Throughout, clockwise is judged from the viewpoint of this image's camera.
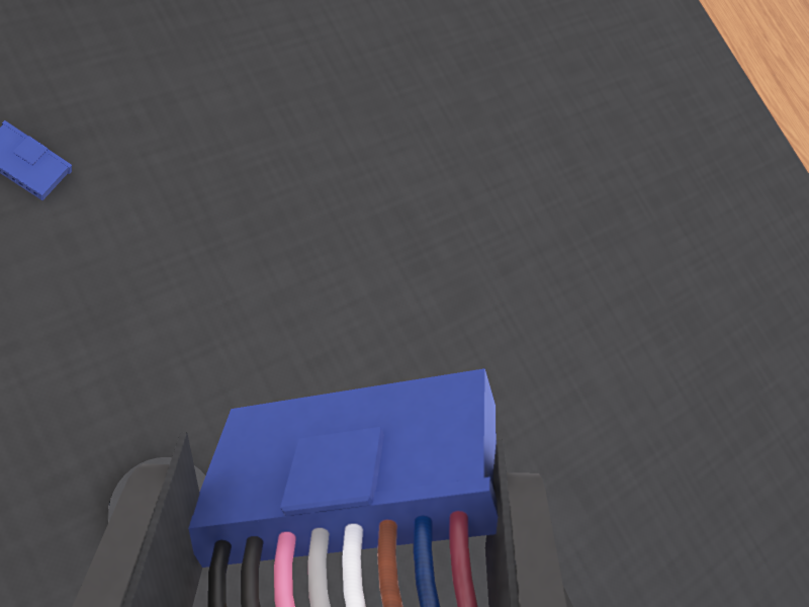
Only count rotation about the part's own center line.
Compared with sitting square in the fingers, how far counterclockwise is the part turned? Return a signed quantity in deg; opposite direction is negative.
16
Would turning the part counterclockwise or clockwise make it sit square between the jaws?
clockwise
